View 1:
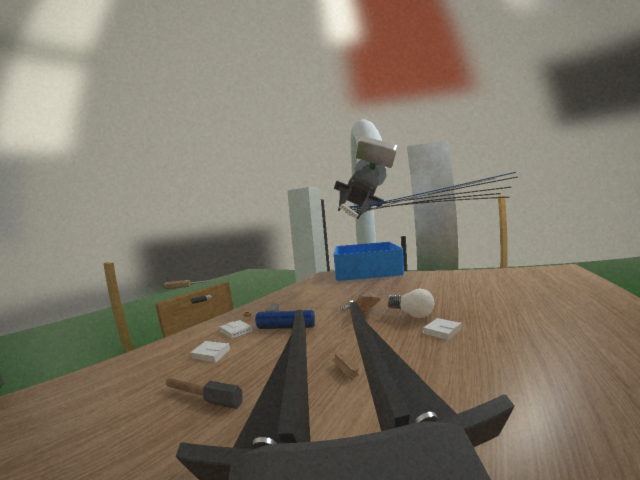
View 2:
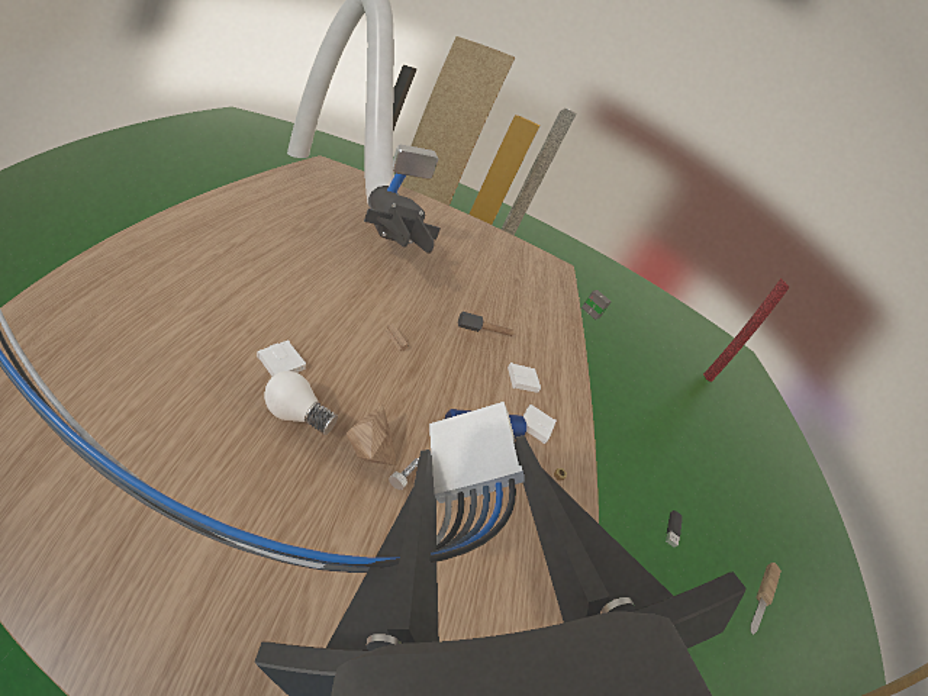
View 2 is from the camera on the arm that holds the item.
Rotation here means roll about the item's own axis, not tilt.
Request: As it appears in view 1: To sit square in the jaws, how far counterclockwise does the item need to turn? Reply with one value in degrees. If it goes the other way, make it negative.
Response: +13
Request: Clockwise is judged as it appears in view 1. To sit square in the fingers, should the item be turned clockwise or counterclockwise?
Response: counterclockwise
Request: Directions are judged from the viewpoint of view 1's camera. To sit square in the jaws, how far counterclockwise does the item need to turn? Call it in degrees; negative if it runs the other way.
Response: +13
